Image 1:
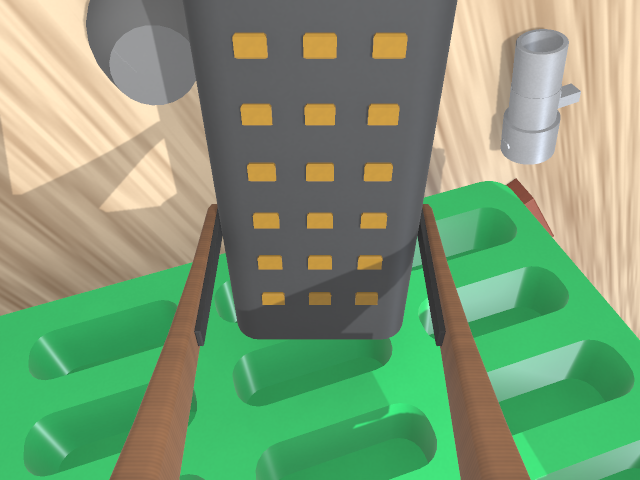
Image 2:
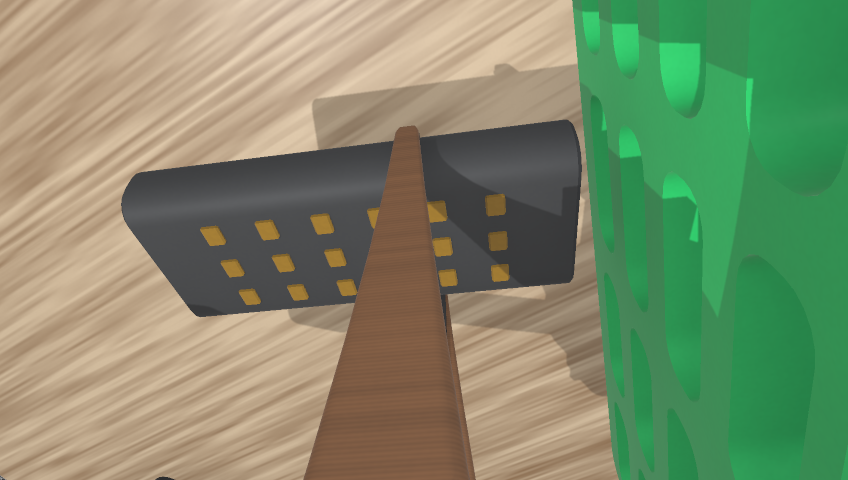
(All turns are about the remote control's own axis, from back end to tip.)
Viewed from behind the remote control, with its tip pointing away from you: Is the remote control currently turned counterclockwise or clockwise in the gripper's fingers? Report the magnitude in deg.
0°
